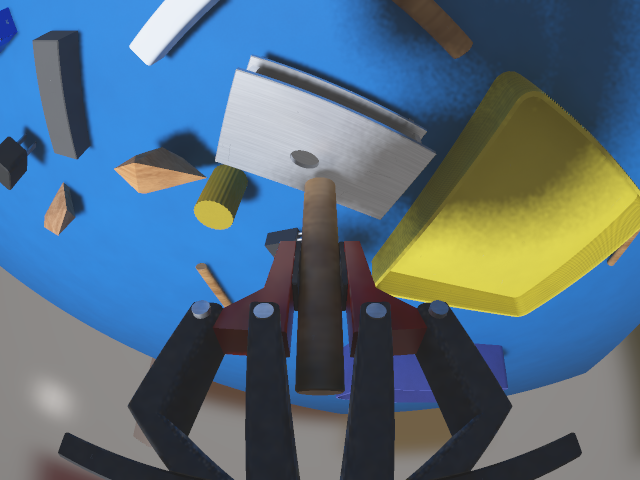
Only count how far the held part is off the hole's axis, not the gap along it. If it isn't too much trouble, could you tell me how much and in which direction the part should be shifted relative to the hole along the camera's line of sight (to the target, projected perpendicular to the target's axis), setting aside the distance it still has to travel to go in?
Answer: 4.9 mm toward the camera

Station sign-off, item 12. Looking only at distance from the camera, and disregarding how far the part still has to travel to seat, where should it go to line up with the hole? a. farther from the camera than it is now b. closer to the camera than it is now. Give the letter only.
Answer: b

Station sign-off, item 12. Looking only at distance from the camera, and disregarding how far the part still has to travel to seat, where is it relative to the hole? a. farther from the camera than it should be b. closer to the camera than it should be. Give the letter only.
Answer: a

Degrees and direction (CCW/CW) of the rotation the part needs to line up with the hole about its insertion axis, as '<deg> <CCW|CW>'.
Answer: 22.7 CW

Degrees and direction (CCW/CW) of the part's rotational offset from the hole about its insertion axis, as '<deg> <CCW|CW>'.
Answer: 22.7 CCW

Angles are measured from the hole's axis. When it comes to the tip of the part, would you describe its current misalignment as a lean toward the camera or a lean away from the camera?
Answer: Away

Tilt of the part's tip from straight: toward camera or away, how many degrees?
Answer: Away, 2.3°

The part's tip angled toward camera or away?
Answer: away

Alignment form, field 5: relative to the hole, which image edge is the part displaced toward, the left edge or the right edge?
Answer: Right edge

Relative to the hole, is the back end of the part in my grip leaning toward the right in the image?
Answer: Yes

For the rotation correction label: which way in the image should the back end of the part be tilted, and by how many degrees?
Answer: Left, 4.5°

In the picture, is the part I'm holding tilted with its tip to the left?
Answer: Yes
